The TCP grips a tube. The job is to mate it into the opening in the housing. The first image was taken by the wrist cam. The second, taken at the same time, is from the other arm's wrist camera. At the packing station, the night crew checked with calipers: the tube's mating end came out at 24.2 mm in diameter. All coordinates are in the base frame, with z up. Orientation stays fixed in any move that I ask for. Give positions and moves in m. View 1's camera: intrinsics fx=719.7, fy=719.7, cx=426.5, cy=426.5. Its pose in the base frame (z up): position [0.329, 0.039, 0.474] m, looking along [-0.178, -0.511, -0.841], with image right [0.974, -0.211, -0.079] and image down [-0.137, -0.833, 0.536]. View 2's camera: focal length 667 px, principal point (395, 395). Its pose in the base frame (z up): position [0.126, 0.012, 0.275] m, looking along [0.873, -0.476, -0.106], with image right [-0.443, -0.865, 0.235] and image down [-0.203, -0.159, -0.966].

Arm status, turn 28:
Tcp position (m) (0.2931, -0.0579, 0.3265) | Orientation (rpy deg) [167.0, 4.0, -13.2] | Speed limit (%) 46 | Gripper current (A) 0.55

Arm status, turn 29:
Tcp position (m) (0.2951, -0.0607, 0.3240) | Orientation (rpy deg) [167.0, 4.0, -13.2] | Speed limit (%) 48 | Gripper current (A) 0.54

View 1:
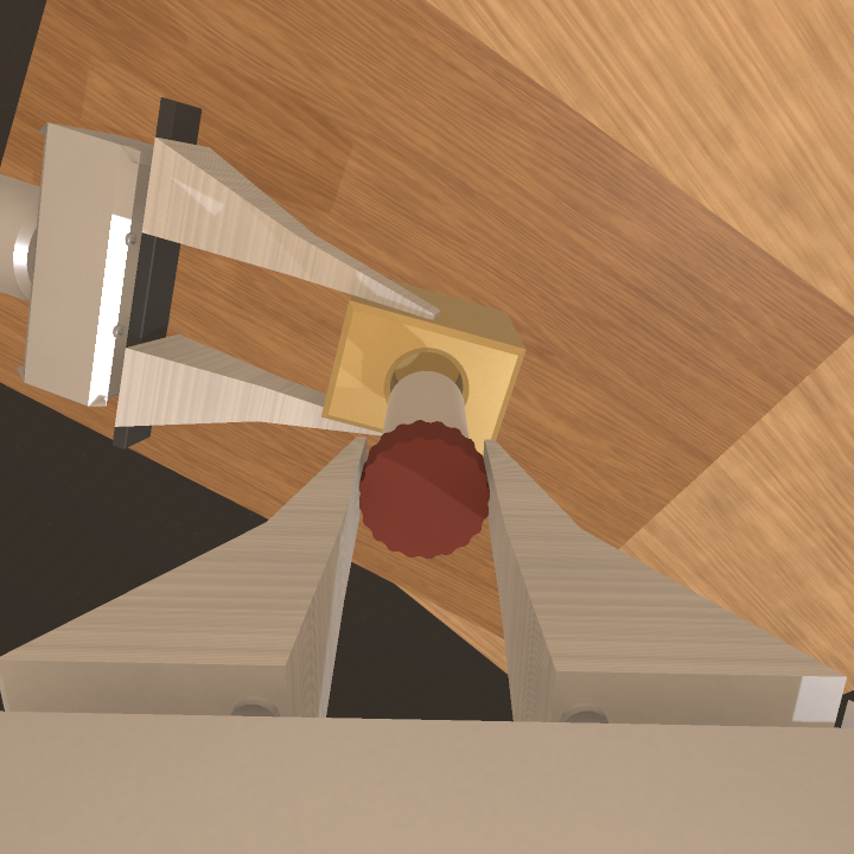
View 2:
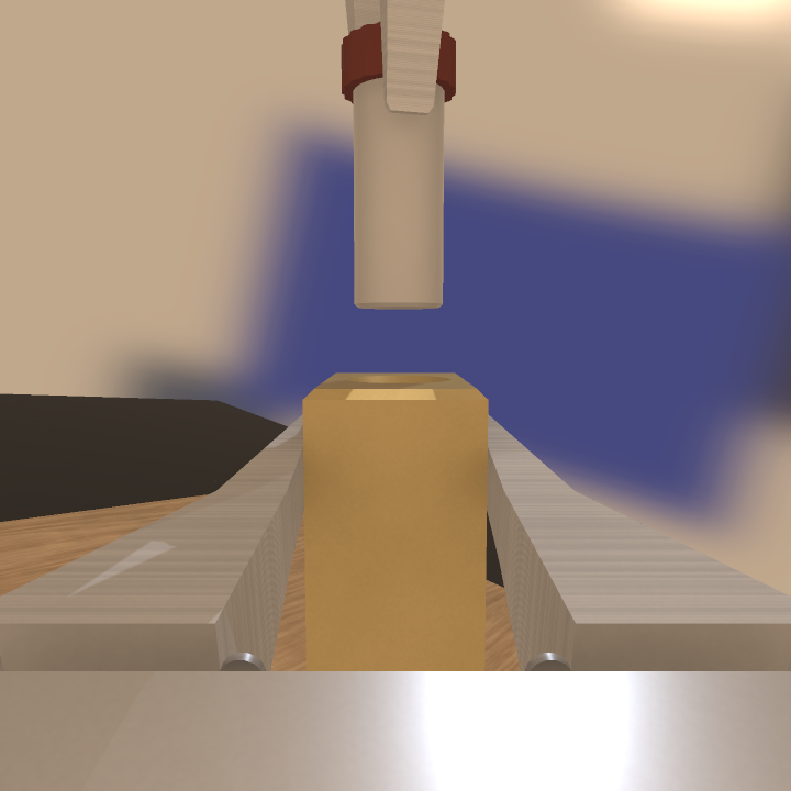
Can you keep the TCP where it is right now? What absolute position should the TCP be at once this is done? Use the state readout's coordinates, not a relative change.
(0.2951, -0.0607, 0.3240)

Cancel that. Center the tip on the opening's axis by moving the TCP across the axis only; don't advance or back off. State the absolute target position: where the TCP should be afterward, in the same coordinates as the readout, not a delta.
(0.2951, -0.0607, 0.3240)
